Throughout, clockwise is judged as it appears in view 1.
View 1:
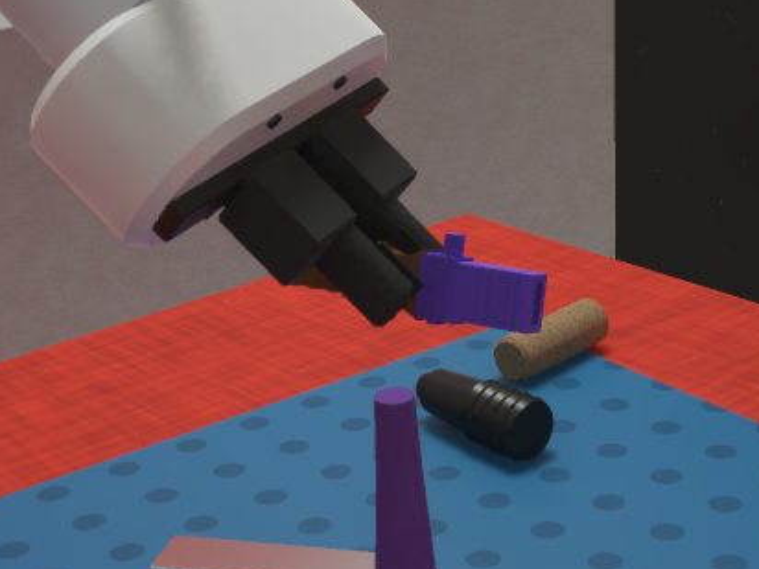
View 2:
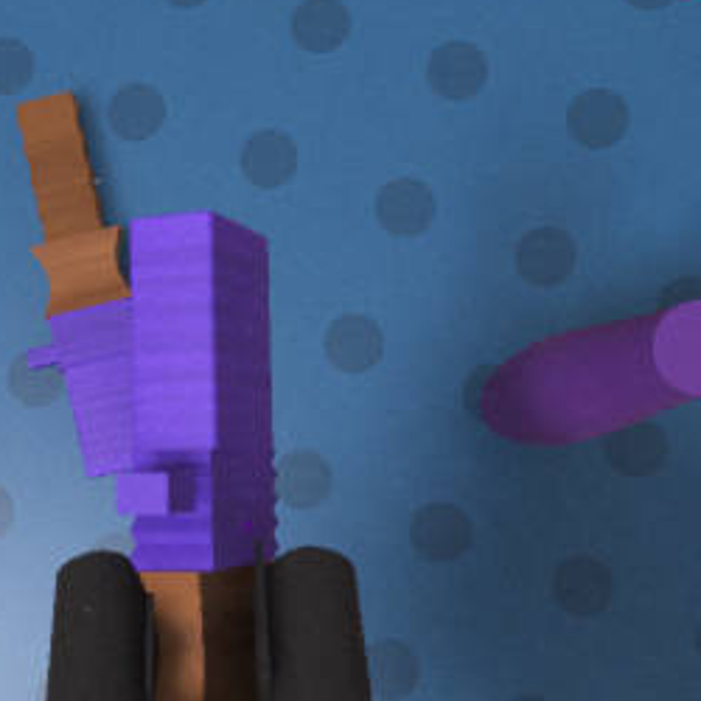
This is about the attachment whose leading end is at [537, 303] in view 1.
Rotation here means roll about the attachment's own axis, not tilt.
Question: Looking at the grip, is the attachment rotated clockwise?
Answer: yes
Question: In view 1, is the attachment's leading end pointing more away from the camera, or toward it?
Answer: toward
